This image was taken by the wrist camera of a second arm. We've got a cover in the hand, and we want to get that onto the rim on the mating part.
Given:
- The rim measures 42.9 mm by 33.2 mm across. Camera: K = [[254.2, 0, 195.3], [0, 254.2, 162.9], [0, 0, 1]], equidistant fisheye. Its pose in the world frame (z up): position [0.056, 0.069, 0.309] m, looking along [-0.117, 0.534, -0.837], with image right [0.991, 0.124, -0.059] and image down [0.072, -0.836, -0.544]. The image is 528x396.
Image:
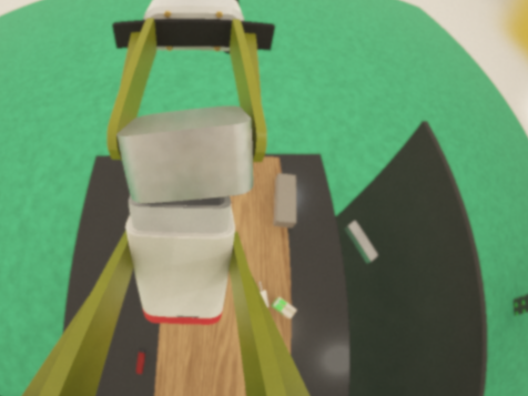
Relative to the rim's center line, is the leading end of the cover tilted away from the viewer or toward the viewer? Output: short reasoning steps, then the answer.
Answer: If it were straight, the cover would be seen about 62° from end-on
It's seen about 65° from end-on
Its back end leans 65 - 62 = 3° away from the viewer, so its leading end points toward the viewer
Answer: toward
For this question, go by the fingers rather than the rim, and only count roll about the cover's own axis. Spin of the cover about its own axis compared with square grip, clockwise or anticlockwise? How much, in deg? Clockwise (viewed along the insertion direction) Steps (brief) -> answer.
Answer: Across its leading end, its midline runs from [138, 182] to [248, 172]
Square in the fingers, that would run from [138, 182] to [248, 171]
So it's rolled about 0°
Answer: 0 degrees
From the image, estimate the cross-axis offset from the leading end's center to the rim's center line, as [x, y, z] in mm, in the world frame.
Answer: [-5.1, 0.8, -0.5]
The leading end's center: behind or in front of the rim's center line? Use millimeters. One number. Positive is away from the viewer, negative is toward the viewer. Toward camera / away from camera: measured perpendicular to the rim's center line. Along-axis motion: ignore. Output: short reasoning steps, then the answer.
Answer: Leading end at [192, 177], rim at [181, 187]
Gap along the axis ≈ 5.8 mm
Pushed straight on, it lands at [192, 189]
Its miss has a component of 2.0 px toward the viewer
Scale that way ≈ 1.13 px/mm
Offset = 2.0 / 1.13 = 1.8 mm
Answer: -1.8
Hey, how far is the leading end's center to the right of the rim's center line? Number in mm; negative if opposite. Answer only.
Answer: 4.9
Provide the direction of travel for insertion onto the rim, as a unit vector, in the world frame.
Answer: [0.00, -0.53, -0.85]
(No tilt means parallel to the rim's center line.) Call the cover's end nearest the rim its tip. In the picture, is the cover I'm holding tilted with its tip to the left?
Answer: No
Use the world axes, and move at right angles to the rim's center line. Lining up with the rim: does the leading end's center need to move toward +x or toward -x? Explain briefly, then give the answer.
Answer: Move to the right ≈ -4.9 mm, along [0.99, 0.14, -0.09]
Move away from the viewer ≈ 1.8 mm, along [-0.17, 0.83, -0.53]
x: -4.9 × 0.99 + 1.8 × -0.17 = -5.2 mm
Answer: -x
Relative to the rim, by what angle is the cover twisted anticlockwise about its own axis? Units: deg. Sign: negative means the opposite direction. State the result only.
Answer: 0
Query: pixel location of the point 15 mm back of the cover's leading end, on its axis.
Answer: [187, 144]
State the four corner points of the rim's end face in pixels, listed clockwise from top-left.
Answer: [141, 169], [225, 171], [232, 208], [126, 206]
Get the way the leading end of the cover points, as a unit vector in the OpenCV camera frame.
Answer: [0.11, 0.92, 0.37]
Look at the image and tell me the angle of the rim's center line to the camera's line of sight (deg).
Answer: 60
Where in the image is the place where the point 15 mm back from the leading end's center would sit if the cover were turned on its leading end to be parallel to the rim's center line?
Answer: [192, 145]
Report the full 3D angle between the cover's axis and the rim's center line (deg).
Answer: 8
